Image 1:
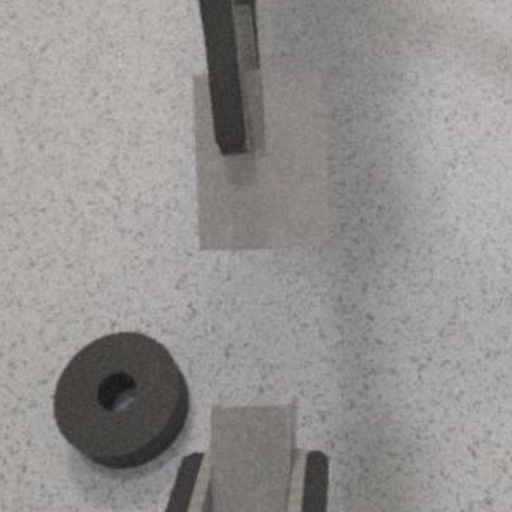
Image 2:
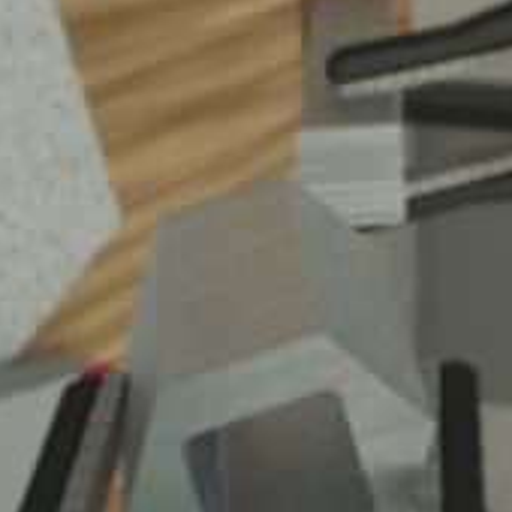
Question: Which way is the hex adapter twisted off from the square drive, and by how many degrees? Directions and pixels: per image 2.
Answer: Counterclockwise, 13°

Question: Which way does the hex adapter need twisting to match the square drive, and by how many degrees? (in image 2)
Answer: Clockwise, 13°

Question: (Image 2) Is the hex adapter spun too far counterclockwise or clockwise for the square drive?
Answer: Counterclockwise

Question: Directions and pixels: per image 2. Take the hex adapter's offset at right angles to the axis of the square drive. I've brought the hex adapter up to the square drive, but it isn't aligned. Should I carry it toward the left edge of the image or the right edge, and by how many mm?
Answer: The right edge, 9.1 mm

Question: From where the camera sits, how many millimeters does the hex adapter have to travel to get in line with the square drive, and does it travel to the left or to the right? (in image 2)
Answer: 9.1 mm, to the right

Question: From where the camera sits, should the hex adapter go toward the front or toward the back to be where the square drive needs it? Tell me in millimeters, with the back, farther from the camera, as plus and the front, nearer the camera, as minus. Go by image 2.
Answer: -1.7 mm

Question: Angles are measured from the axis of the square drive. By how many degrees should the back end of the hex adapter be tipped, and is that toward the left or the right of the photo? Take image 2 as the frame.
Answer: 9°, toward the left.

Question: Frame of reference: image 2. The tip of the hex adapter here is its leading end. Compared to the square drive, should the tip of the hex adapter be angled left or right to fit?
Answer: Right.

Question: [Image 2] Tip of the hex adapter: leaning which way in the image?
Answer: Left
